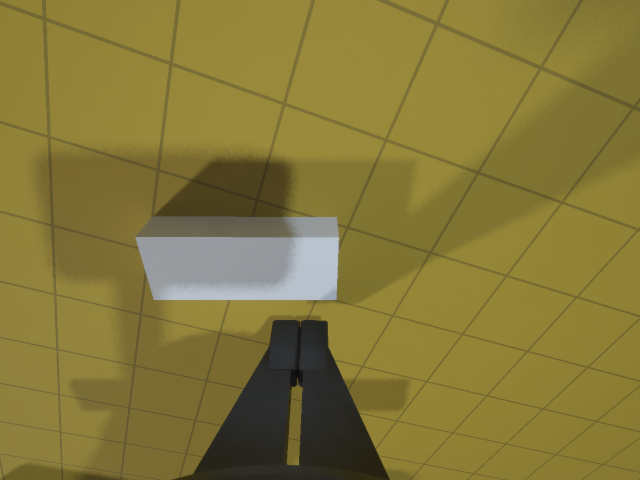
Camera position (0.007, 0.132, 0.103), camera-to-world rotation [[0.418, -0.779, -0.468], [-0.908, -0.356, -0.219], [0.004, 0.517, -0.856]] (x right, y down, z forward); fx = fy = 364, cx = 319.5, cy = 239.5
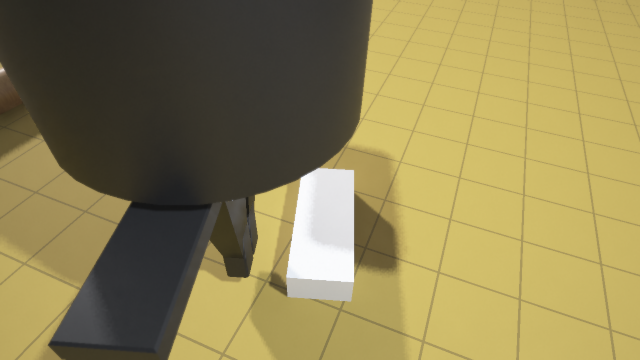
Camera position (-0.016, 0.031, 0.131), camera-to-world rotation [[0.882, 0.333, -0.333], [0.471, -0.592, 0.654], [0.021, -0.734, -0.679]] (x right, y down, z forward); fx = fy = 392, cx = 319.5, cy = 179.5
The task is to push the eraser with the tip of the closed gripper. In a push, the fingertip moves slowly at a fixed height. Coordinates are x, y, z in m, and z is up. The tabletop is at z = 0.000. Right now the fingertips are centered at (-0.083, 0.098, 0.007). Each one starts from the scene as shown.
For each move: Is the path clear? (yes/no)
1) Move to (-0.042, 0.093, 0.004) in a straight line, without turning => no
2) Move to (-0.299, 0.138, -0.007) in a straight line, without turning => no
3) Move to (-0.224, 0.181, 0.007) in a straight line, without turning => yes
